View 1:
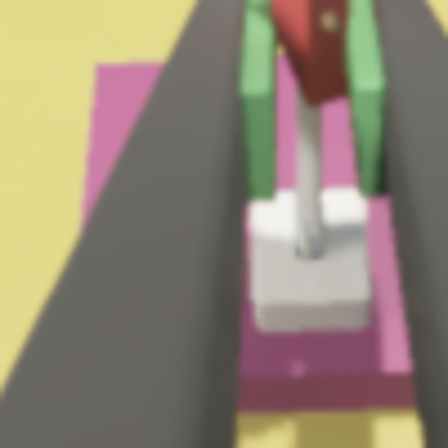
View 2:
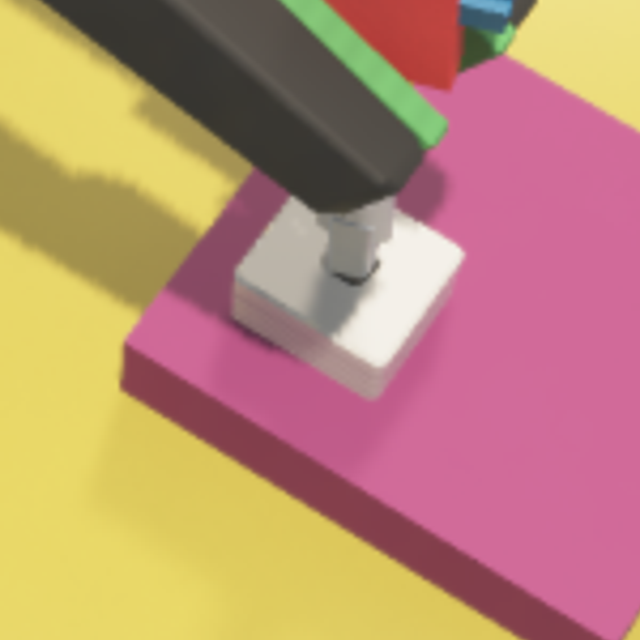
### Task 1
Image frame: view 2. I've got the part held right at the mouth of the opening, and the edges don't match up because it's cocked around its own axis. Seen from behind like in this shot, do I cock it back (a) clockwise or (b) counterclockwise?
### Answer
a
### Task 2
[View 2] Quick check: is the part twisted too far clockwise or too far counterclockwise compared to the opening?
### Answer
counterclockwise
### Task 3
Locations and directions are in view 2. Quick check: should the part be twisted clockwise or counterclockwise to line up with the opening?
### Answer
clockwise
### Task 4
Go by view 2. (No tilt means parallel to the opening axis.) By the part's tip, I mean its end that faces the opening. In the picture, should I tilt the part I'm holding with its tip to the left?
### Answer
Yes
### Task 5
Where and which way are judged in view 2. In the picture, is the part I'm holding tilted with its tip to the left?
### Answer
No
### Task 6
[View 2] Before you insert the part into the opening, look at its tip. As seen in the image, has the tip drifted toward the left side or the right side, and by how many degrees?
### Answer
The right side, 2 degrees
